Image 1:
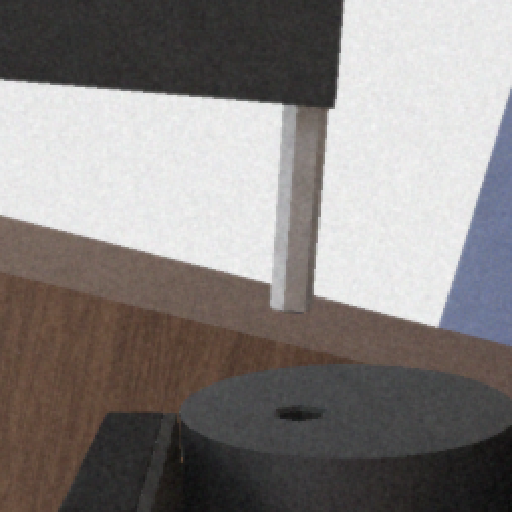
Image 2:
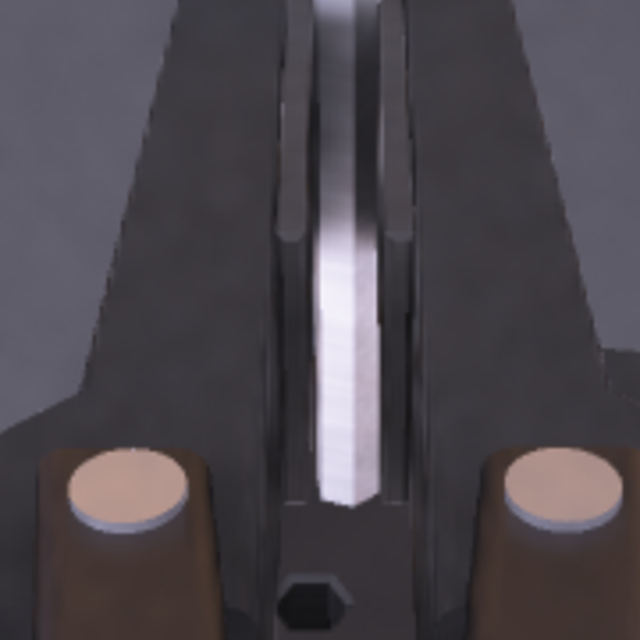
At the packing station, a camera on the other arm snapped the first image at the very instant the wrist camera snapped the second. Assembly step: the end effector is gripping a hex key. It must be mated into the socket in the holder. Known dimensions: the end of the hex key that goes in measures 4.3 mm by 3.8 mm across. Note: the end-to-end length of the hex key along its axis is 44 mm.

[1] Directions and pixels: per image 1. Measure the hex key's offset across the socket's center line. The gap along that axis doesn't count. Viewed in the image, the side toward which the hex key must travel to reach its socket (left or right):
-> Right
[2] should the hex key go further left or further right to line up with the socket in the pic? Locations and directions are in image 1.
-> further right
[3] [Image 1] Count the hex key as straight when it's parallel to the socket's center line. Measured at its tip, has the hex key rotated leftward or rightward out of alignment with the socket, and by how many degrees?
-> Leftward, 5°
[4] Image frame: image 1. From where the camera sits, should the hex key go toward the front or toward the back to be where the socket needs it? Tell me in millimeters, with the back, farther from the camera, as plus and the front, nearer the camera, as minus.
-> +3 mm
